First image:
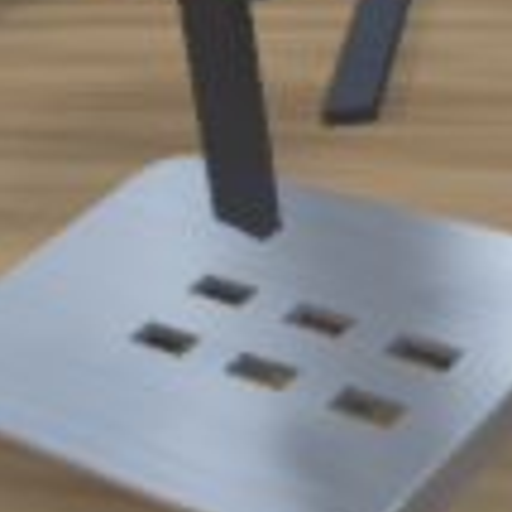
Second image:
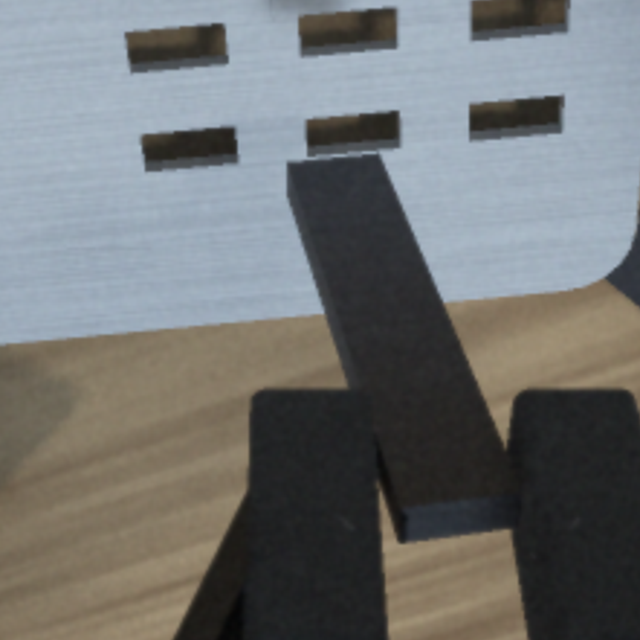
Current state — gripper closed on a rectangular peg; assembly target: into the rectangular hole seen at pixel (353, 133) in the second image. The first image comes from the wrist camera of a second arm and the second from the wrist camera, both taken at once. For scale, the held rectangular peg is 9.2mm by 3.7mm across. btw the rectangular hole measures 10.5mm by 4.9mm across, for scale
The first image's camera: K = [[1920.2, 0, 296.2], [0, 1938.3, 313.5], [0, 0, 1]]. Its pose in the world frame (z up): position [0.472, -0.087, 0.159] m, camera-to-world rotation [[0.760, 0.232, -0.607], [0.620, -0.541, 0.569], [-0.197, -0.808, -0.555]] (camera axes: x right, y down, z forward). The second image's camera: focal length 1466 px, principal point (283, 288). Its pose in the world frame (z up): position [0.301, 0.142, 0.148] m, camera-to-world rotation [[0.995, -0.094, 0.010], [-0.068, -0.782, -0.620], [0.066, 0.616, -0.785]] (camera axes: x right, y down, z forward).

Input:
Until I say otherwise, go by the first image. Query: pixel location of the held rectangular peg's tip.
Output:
(248, 226)

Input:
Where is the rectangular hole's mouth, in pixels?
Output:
(261, 371)

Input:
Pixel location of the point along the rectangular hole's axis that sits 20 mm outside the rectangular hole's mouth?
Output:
(229, 247)

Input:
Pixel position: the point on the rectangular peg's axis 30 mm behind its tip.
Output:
(217, 28)

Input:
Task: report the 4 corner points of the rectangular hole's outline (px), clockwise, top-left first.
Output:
(221, 371), (244, 351), (302, 370), (279, 391)

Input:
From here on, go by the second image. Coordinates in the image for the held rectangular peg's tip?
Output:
(331, 171)

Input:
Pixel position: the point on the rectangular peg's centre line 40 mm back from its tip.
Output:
(436, 451)

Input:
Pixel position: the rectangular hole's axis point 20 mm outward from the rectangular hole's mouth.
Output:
(374, 241)

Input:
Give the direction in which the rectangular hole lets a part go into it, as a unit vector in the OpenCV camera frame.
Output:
[-0.07, -0.62, 0.78]

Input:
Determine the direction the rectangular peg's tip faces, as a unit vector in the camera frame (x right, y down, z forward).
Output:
[-0.18, -0.60, 0.78]

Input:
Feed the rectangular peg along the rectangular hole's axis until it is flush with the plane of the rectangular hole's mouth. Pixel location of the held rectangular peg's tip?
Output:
(316, 79)

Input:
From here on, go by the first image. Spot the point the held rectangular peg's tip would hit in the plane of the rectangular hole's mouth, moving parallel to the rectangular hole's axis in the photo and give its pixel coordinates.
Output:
(275, 334)

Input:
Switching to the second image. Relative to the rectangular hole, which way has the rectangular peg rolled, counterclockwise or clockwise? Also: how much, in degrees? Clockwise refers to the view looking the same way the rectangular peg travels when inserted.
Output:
Clockwise, 4 deg

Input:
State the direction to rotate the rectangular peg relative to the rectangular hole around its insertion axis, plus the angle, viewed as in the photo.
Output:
counterclockwise, 4°

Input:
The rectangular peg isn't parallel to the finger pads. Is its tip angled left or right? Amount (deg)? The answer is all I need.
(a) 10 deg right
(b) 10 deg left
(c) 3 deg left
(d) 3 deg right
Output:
b

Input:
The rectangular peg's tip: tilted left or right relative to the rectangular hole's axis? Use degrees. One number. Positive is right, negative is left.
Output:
-6

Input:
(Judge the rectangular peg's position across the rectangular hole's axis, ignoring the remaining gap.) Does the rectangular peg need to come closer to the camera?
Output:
No.

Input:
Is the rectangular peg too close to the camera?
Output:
Yes.

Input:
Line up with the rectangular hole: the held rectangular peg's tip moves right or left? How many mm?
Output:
Right, 2.9 mm

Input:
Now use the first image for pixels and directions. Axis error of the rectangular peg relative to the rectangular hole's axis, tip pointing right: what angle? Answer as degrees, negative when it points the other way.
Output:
-4

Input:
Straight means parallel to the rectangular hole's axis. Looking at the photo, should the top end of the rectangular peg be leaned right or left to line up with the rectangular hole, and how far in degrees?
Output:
Left, 4°
